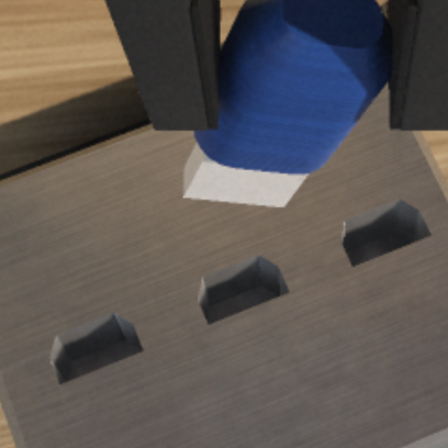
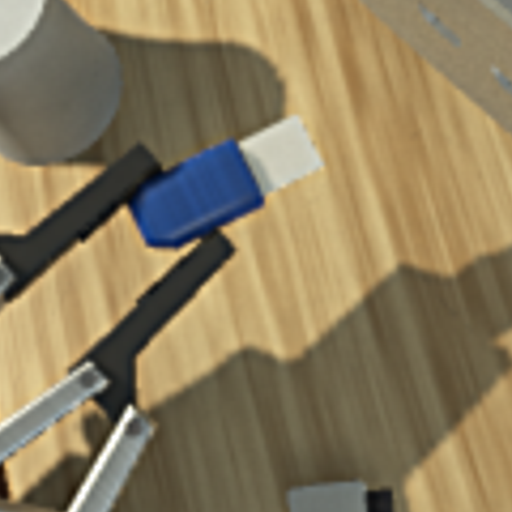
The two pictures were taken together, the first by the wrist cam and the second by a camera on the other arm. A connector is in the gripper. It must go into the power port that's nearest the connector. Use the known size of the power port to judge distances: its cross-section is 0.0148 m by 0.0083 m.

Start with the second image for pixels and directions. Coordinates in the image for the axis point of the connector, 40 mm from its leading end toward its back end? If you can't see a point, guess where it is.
[164, 213]
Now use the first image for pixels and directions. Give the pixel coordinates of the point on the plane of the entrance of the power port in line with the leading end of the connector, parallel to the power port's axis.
[246, 278]
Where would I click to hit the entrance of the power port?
[240, 287]
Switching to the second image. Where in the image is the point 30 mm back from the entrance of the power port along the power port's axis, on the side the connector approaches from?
[354, 106]
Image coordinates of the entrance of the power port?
[441, 28]
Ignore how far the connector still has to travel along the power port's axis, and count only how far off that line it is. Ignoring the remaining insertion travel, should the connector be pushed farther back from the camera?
No.
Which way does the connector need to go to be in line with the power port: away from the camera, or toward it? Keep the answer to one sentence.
It needs to go toward the camera.
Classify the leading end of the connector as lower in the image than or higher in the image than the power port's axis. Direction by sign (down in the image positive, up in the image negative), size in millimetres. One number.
-1.1
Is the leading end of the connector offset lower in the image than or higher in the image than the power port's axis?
higher
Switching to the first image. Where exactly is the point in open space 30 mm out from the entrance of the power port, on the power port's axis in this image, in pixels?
[230, 223]
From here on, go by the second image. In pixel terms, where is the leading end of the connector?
[309, 141]
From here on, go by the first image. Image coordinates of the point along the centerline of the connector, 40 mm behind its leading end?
[314, 46]
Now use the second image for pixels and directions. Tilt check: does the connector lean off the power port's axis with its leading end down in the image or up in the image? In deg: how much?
down, 16°
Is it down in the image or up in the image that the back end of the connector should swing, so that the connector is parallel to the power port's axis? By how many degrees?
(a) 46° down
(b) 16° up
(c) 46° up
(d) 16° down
d
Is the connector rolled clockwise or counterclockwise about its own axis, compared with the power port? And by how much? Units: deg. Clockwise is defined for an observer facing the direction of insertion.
clockwise, 23°
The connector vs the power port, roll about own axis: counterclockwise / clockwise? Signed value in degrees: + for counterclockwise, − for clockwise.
-23
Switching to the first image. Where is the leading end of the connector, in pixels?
[234, 177]
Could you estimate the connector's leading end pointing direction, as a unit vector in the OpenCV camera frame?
[-0.27, 0.31, 0.91]
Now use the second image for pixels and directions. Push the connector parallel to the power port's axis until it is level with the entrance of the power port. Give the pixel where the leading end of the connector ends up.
[437, 26]
